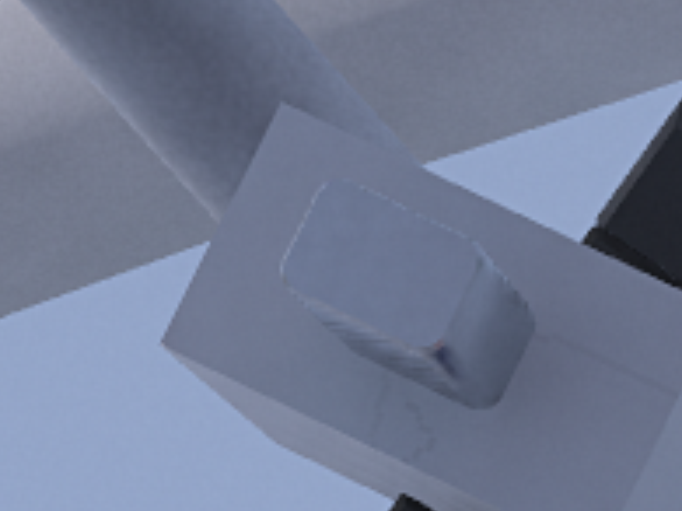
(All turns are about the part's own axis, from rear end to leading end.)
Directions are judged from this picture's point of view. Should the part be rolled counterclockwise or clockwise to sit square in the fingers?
Clockwise

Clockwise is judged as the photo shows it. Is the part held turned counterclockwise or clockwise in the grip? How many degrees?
Counterclockwise, 9°
